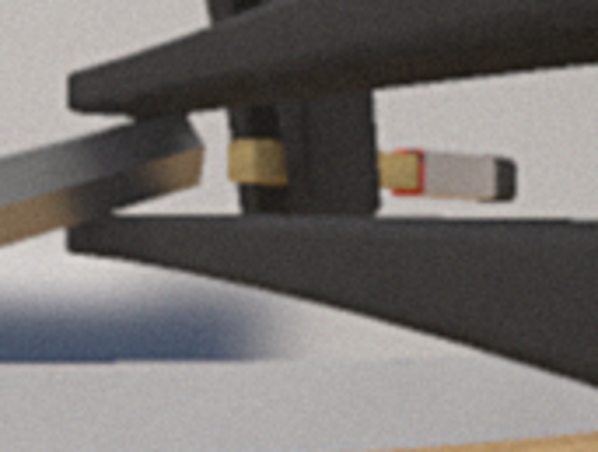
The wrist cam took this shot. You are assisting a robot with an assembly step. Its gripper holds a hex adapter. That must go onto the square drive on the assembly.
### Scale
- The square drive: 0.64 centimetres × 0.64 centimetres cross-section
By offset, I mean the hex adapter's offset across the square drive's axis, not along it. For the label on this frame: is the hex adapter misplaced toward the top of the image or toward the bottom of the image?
Top

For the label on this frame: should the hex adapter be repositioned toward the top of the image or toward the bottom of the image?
Bottom

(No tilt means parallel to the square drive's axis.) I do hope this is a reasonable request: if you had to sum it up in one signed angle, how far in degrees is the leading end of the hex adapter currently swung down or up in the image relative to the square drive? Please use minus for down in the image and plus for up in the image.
+16°

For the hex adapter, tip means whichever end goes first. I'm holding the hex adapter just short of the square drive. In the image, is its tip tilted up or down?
Up
